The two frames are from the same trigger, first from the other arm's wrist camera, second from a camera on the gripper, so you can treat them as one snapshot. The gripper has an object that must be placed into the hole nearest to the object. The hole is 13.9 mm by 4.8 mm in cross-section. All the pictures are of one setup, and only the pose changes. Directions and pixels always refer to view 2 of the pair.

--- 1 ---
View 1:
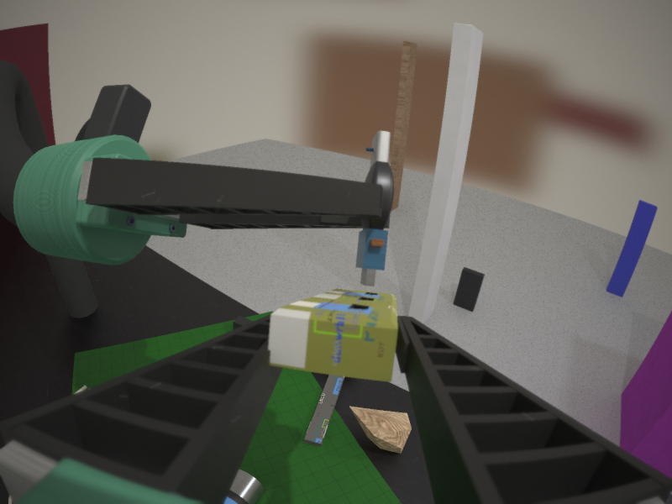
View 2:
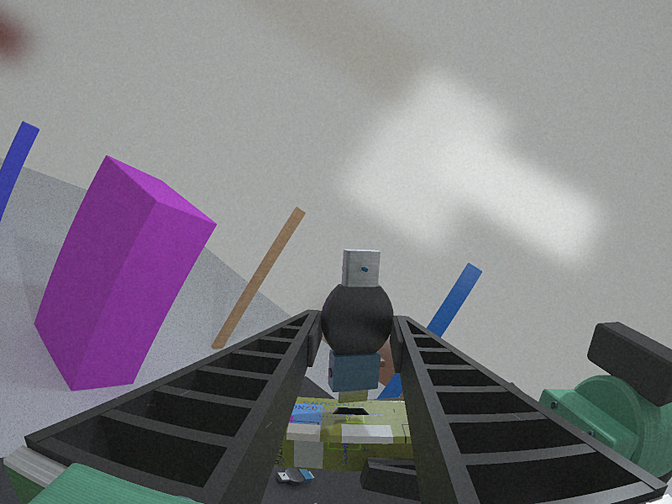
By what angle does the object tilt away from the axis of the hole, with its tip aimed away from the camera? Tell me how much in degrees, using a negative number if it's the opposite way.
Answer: 0

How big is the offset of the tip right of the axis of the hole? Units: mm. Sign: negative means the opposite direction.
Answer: -0.1

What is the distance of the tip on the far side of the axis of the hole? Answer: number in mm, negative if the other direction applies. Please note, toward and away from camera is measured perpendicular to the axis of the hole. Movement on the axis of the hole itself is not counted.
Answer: -0.4

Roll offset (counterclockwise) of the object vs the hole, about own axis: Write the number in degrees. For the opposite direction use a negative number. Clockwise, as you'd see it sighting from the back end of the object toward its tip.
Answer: 14
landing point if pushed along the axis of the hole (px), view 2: (350, 411)
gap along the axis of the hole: 5.6 mm

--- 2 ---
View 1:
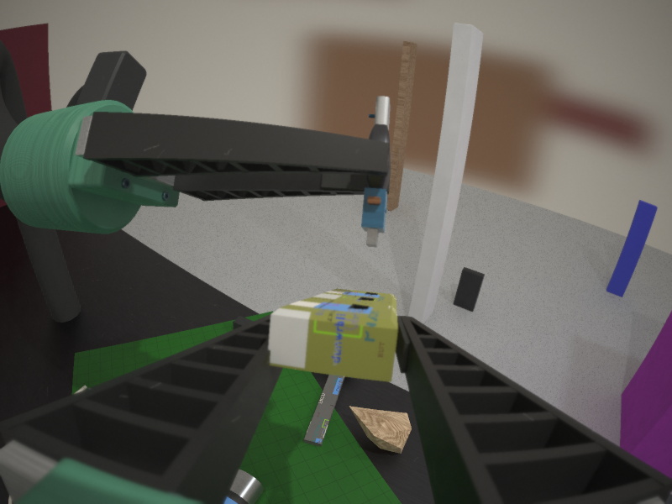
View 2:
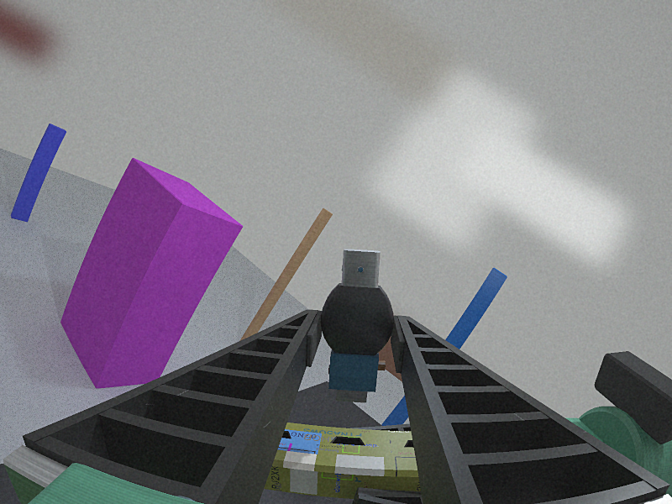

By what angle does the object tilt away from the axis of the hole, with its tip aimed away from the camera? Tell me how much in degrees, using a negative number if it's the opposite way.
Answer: 0

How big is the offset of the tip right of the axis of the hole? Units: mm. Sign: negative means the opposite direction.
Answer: 0.0

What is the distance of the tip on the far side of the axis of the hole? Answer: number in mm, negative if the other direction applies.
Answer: 0.0

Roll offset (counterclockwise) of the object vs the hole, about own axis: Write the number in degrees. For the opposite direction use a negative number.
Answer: 0
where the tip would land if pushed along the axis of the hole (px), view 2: (347, 440)
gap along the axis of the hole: 21.3 mm
